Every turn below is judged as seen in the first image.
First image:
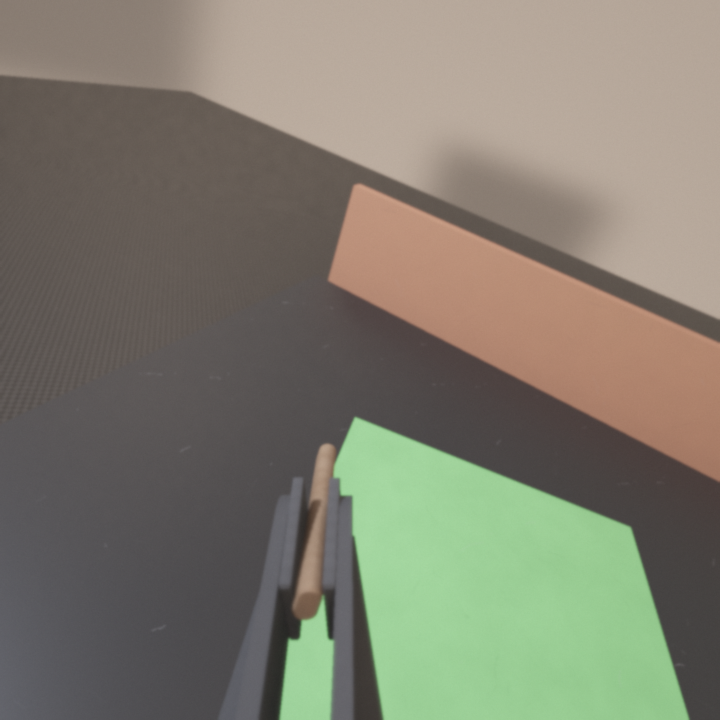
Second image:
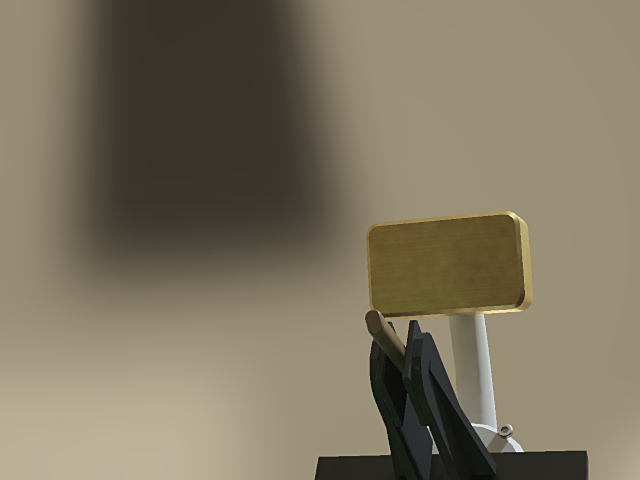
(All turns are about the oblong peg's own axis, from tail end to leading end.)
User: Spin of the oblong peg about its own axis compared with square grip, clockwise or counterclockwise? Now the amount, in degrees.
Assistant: Clockwise, 16.6°
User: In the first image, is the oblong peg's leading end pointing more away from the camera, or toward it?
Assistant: Away
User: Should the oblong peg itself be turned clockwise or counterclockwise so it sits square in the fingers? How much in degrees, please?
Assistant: Counterclockwise, 16.6°
